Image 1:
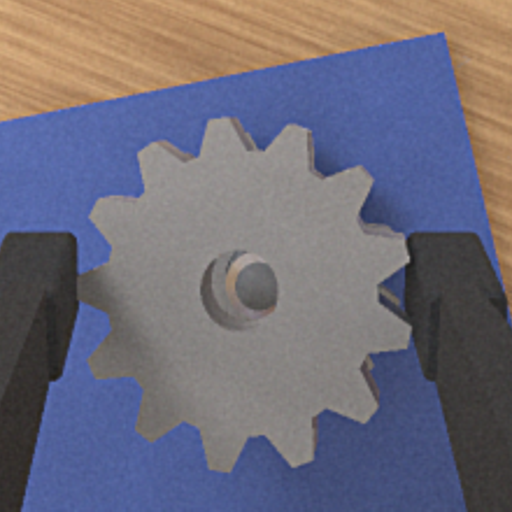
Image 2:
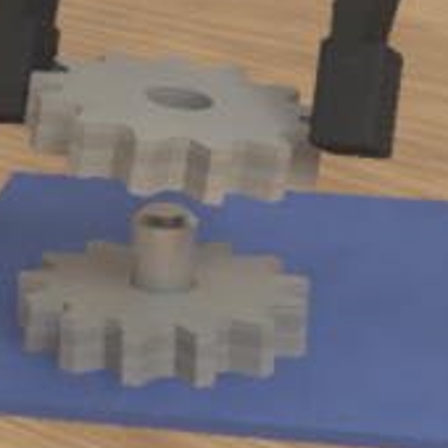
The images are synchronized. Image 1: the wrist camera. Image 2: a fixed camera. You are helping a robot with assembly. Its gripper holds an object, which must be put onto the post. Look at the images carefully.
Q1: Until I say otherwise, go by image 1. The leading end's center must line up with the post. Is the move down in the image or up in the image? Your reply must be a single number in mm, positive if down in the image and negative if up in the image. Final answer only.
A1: 2.1
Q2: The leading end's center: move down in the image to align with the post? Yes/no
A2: yes
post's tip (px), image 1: (258, 286)
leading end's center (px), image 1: (248, 281)
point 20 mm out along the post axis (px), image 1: (257, 308)
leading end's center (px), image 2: (171, 149)
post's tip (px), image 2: (165, 209)
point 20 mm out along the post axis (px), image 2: (168, 87)
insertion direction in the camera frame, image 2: [0.01, 0.96, 0.28]
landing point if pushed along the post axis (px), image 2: (169, 215)
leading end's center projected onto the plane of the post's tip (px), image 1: (249, 271)
